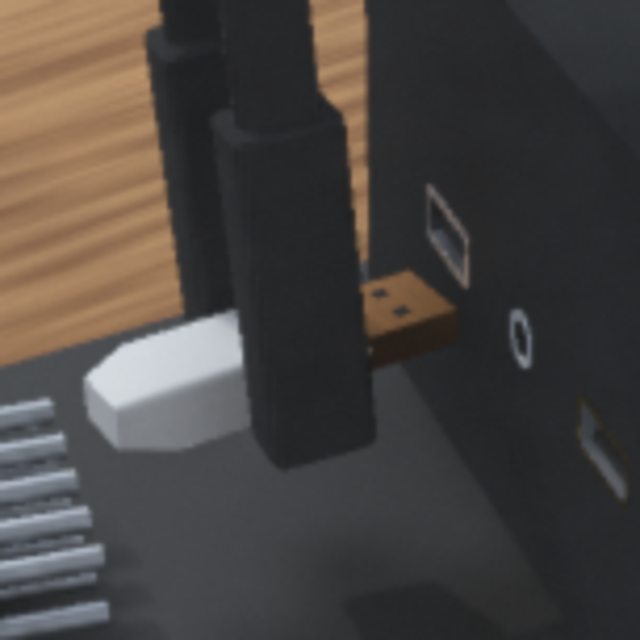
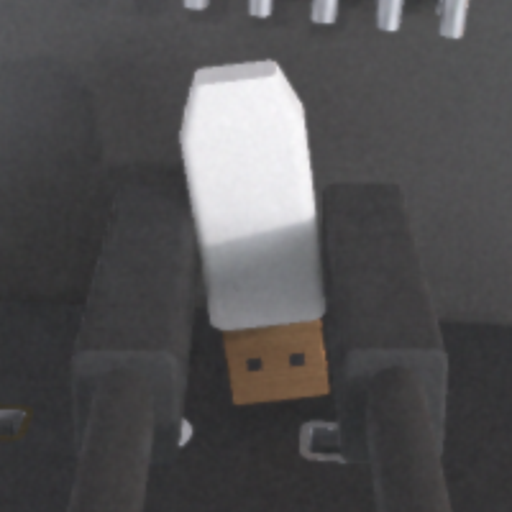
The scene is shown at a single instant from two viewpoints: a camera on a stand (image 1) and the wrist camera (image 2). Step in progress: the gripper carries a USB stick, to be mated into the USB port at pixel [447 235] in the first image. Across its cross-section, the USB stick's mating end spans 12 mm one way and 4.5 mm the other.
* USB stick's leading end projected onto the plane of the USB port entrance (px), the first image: (476, 297)
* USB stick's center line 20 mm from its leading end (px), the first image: (282, 355)
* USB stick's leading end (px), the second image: (281, 390)
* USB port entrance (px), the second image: (359, 442)
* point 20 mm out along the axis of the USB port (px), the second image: (368, 306)
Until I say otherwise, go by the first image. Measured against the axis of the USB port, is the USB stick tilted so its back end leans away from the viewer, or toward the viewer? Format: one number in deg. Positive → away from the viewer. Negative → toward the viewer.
-7
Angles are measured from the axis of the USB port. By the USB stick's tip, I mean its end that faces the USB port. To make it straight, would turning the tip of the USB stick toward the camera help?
Yes
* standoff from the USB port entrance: 5 mm
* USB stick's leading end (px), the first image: (434, 306)
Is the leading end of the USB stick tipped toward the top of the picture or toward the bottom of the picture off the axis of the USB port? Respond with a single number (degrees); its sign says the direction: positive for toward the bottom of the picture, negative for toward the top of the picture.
-5
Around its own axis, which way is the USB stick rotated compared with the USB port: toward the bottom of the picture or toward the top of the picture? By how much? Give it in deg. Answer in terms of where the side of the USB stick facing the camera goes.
4 degrees up
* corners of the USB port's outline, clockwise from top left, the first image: (429, 192), (465, 241), (465, 280), (429, 230)
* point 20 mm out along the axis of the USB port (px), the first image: (288, 268)
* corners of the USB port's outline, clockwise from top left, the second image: (309, 427), (408, 432), (410, 459), (308, 453)
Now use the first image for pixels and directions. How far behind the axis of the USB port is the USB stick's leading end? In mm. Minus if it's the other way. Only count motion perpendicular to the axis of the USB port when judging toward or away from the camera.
-7
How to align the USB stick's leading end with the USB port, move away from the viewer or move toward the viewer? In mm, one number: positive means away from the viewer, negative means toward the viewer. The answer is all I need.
7
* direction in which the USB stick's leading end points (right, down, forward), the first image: [0.91, -0.34, 0.25]
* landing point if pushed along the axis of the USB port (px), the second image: (280, 424)
